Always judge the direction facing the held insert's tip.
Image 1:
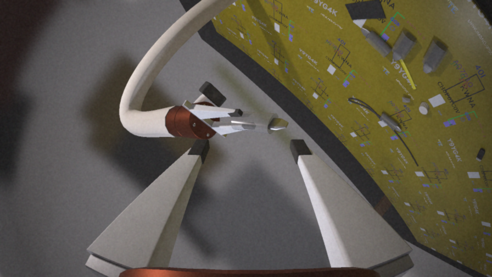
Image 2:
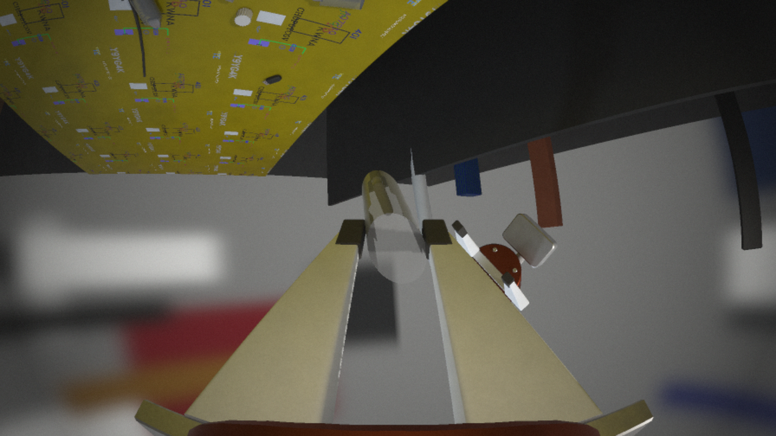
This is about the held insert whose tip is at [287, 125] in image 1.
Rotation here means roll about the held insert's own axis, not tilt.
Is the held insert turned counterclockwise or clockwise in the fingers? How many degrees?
20° clockwise

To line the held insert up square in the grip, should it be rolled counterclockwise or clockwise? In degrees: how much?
20° counterclockwise

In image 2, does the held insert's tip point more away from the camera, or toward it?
Away

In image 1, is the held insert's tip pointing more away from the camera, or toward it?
Toward
